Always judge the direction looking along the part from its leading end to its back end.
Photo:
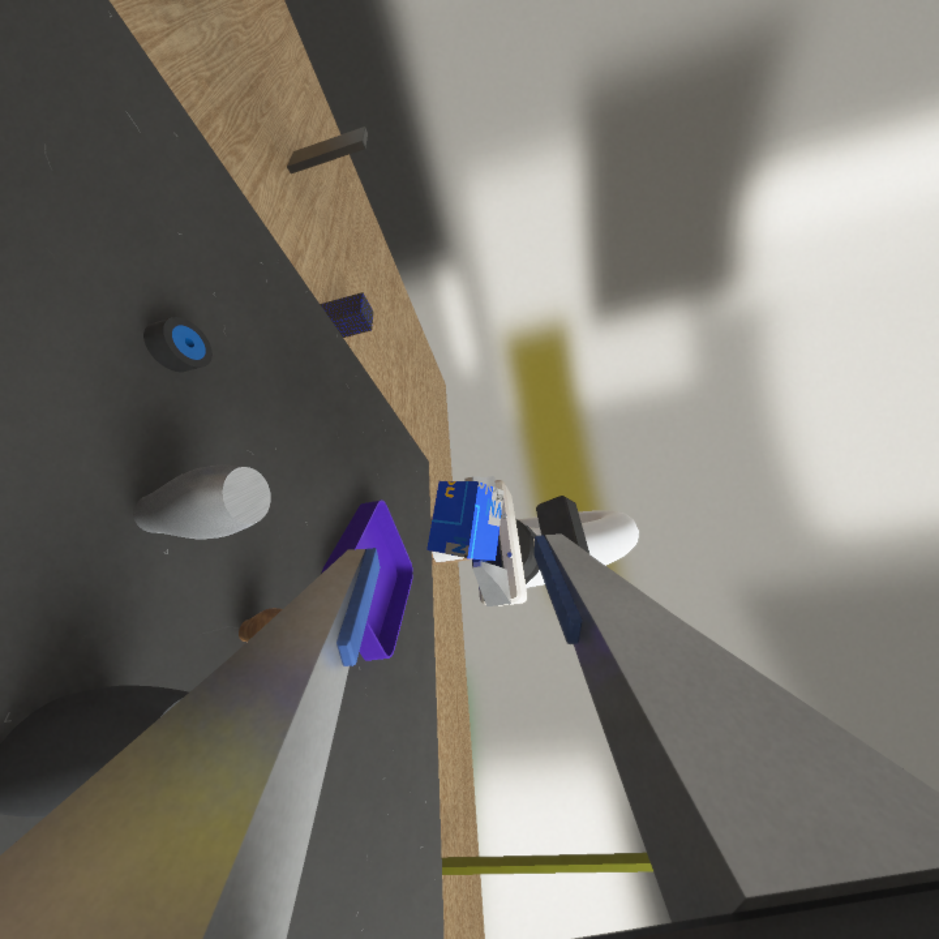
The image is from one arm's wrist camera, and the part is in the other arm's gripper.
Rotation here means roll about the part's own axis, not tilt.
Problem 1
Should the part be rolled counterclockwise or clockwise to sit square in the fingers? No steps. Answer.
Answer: counterclockwise
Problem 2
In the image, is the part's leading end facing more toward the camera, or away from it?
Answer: toward
